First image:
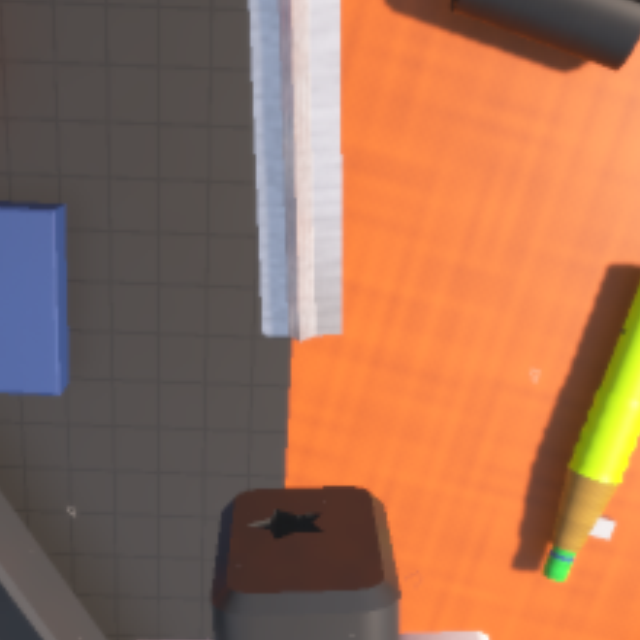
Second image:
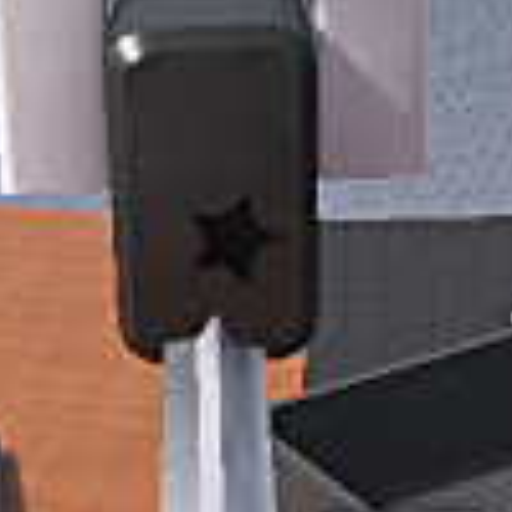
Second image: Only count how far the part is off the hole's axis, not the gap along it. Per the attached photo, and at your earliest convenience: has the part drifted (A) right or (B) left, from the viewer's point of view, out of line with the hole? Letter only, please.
B
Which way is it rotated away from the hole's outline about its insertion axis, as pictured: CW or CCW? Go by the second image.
CCW
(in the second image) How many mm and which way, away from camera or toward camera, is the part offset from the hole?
4.3 mm away from the camera.
